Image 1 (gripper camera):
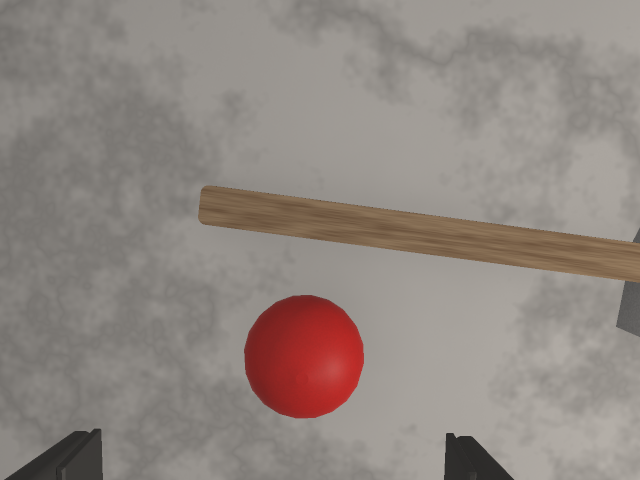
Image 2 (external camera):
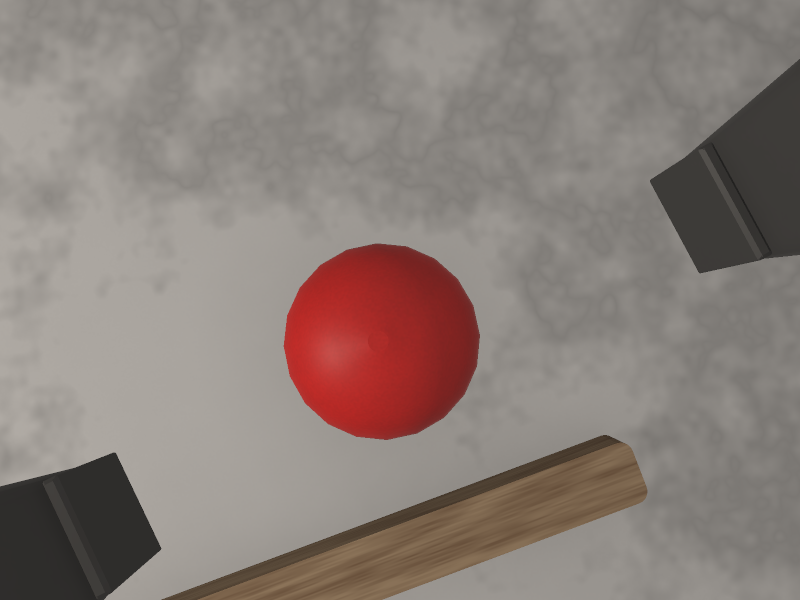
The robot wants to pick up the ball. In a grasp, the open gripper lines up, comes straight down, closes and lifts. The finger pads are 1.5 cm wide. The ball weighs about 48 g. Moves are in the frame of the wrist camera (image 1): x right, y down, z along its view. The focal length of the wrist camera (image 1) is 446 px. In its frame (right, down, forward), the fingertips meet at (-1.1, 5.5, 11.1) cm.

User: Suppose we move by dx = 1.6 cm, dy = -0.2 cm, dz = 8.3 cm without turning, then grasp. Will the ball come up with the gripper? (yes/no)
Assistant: yes

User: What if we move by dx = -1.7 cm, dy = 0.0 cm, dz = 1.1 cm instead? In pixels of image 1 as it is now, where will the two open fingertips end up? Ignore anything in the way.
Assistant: (59, 436) and (369, 440)

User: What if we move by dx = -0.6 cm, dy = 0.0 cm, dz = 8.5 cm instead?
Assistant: (183, 362) and (376, 365)

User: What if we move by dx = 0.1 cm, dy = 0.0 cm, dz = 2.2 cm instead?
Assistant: (143, 421) and (428, 425)

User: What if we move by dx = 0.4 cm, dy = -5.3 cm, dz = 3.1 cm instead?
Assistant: (162, 243) and (429, 248)

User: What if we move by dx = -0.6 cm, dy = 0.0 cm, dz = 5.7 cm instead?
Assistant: (160, 383) and (386, 386)
